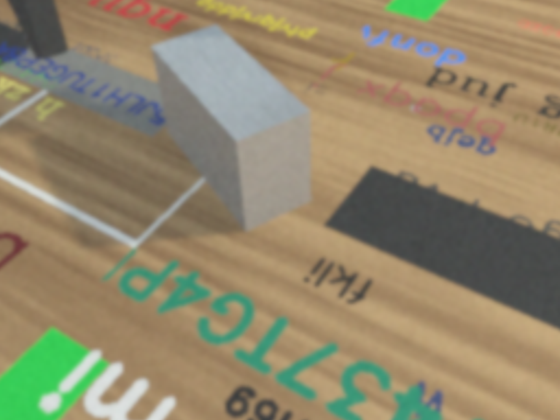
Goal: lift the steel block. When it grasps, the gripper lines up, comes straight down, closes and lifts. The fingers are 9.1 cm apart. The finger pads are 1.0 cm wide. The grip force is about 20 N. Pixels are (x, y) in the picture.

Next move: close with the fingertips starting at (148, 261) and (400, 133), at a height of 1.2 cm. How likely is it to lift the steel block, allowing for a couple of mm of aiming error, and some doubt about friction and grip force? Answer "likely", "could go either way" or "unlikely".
could go either way
